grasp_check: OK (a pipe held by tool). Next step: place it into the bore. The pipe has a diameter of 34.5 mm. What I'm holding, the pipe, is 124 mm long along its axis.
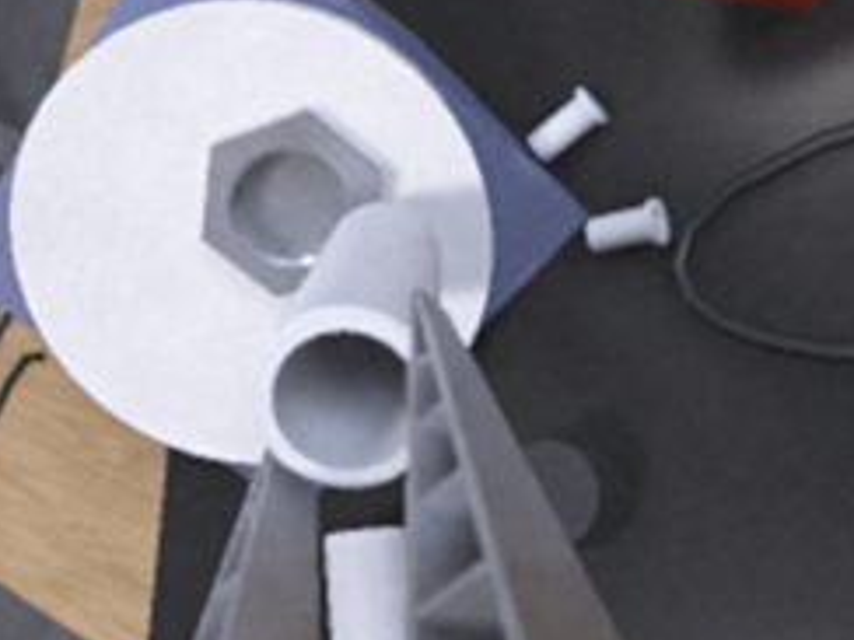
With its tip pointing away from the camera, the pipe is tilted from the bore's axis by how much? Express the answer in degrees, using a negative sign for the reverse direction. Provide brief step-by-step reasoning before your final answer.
Tip at (384, 258)
50 mm back along its center line: (373, 299)
If it were straight, that would be at (382, 322)
The difference has a component of 21.0 px nearer to the camera
At about 3.64 px/mm, that's 21.0 / 3.64 = 5.8 mm
Its tail end leans asin(5.8 / 50) = 7° that way, so its tip points further from the camera
So: 7

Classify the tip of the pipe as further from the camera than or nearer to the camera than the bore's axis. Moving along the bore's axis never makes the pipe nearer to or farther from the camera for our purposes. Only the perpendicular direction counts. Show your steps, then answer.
Tip at (384, 258), bore at (289, 208)
Gap along the axis ≈ 10.3 mm
Pushed straight in, it lands at (384, 247)
Its miss has a component of 20.2 px further from the camera
Scale that way ≈ 3.07 px/mm
Offset = 20.2 / 3.07 = 6.6 mm
So: further

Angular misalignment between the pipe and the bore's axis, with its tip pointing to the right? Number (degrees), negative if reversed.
4

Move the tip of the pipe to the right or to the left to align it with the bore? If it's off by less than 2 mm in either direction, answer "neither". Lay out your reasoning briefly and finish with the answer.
Tip at (384, 258), bore at (289, 208)
Gap along the axis ≈ 10.3 mm
Pushed straight in, it lands at (384, 247)
Its miss has a component of 101.2 px to the right
Scale that way ≈ 3.19 px/mm
Offset = 101.2 / 3.19 = 31.7 mm
So: left

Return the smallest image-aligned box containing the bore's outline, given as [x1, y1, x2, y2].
[233, 152, 344, 261]

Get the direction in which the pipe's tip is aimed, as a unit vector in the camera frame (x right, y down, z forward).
[0.08, -0.32, 0.94]

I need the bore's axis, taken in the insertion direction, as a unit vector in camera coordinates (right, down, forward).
[0.03, -0.44, 0.90]

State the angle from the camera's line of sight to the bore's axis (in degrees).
17
